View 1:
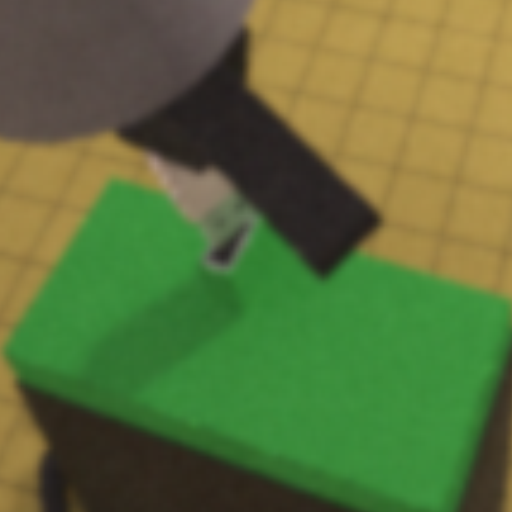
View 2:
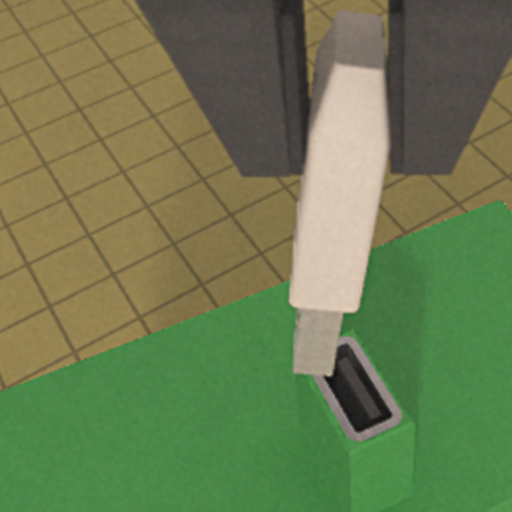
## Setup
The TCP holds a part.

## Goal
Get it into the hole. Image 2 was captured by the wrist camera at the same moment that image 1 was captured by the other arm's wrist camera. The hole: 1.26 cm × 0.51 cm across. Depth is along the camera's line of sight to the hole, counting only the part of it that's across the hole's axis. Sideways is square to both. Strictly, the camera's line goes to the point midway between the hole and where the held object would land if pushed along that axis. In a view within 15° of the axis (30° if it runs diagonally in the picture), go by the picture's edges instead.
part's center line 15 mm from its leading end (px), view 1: [210, 182]
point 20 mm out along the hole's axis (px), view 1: [213, 189]
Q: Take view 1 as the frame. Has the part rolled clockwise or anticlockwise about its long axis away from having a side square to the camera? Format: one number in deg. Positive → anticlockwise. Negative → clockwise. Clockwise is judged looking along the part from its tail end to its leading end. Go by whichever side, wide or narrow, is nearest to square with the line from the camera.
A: 12
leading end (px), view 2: [314, 334]
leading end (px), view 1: [233, 224]
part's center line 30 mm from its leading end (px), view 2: [346, 125]
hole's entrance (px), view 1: [230, 239]
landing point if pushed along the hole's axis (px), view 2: [318, 388]
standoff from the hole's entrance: 10.6 mm
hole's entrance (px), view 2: [352, 386]
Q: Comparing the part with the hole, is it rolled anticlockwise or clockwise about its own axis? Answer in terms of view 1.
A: clockwise
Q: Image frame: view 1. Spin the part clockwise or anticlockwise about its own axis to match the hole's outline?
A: anticlockwise
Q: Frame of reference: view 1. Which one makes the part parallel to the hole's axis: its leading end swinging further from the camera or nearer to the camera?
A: further
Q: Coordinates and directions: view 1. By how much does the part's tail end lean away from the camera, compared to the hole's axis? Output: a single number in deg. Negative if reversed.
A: 7
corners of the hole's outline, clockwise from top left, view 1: [233, 212], [252, 218], [227, 267], [207, 260]
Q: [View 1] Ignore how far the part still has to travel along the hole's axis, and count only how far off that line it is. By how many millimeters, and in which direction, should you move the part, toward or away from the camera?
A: 3.8 mm away from the camera
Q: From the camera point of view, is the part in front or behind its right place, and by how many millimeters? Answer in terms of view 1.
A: In front, 3.8 mm
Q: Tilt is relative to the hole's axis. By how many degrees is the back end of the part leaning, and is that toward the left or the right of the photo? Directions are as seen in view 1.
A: 7°, toward the left.
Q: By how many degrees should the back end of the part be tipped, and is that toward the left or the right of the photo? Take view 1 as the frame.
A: 7°, toward the right.
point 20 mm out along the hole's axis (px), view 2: [348, 279]
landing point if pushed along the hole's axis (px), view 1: [242, 250]
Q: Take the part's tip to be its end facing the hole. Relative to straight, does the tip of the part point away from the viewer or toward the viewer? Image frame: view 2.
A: toward
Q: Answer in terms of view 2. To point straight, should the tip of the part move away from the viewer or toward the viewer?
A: away
